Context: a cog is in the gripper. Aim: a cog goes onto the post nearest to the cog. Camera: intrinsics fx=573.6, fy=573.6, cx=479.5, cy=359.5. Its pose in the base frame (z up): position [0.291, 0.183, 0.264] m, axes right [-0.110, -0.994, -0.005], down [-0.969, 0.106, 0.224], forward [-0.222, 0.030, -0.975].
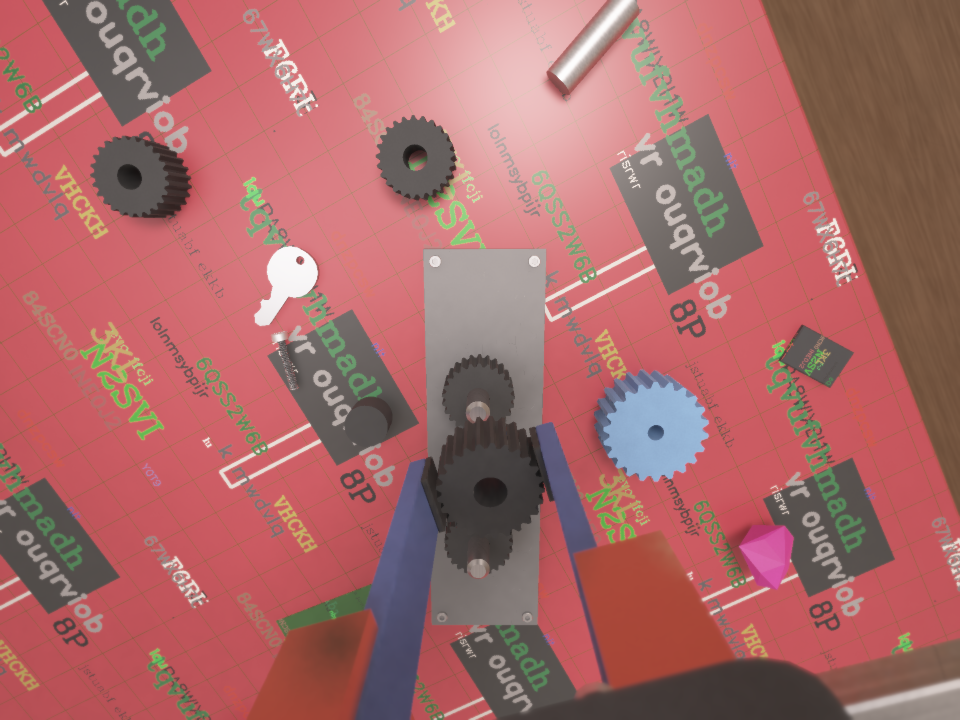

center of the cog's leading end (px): (489, 460)
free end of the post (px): (477, 414)
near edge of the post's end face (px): (477, 406)
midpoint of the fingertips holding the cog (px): (488, 466)
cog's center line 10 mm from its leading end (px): (489, 476)
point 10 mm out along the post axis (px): (477, 422)
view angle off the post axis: 18 degrees
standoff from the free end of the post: 45.7 mm
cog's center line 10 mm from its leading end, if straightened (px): (489, 473)
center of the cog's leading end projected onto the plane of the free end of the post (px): (487, 416)
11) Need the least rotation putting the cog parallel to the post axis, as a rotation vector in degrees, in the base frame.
[0, 6, 0]
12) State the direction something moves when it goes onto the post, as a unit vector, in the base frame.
[0.00, 0.00, -1.00]
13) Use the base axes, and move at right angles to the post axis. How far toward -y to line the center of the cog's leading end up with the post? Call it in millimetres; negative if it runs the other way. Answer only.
-3.9
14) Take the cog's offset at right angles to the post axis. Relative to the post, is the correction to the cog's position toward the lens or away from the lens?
Toward the lens
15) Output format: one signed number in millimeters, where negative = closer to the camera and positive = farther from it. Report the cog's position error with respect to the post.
0.8
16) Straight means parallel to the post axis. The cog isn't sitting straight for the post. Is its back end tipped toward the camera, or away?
Away
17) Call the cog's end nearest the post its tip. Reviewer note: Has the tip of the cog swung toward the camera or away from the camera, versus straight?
The tip has swung 6° toward the camera.
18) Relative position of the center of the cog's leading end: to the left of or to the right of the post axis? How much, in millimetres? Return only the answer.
right, 4.0 mm
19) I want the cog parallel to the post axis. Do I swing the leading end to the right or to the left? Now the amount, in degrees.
right, 1 degree
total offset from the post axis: 4.1 mm
